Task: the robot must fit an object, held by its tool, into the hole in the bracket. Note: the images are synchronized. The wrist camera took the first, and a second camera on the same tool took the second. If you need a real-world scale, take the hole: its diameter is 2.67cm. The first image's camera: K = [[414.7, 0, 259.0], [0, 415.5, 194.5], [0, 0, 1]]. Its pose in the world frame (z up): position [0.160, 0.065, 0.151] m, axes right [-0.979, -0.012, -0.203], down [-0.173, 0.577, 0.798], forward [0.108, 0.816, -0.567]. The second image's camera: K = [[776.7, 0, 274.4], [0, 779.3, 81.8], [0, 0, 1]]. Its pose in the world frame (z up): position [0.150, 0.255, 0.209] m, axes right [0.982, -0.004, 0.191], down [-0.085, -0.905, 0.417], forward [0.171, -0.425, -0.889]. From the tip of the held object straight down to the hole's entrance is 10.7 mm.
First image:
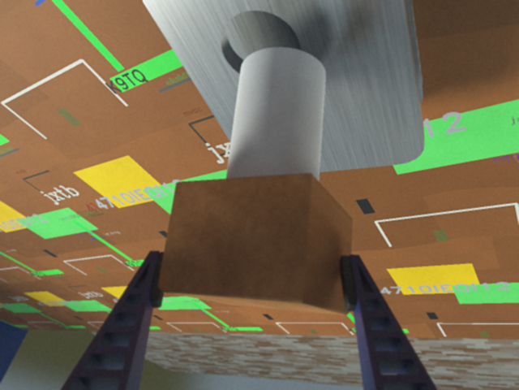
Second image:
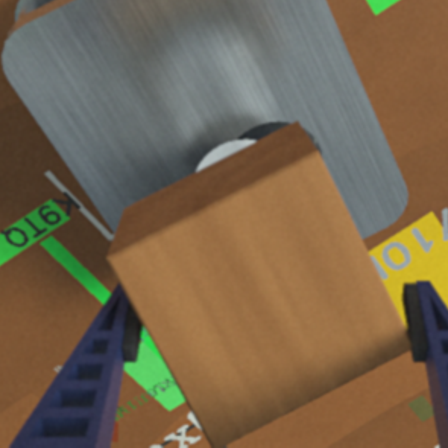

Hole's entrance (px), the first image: [260, 49]
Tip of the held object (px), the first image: [283, 74]
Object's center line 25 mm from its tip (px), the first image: [275, 148]
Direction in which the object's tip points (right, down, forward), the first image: [0.10, -0.95, 0.30]
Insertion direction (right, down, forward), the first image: [0.20, -0.80, 0.57]
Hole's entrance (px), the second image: [273, 166]
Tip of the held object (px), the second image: [244, 191]
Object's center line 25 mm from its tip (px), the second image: [249, 221]
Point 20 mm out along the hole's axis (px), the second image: [289, 209]
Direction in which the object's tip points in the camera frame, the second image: [-0.09, -0.13, 0.99]
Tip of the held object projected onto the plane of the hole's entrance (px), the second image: [238, 169]
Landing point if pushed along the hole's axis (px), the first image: [288, 53]

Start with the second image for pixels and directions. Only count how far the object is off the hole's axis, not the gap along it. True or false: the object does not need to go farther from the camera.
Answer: False

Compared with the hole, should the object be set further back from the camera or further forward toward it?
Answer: Further back

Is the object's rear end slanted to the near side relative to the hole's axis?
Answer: Yes

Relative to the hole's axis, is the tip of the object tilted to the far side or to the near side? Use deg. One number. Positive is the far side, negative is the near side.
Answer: 19

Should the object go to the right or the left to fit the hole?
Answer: It should go to the right.

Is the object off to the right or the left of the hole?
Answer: It's off to the left.

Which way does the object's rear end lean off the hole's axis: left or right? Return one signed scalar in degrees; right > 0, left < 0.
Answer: -1

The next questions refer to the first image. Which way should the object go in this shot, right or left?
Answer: It should go left.
